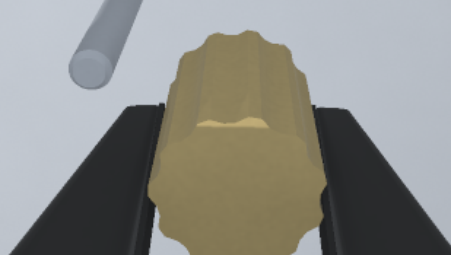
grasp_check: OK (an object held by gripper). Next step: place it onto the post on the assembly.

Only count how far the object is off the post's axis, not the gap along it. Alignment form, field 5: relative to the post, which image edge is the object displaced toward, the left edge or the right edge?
Right edge
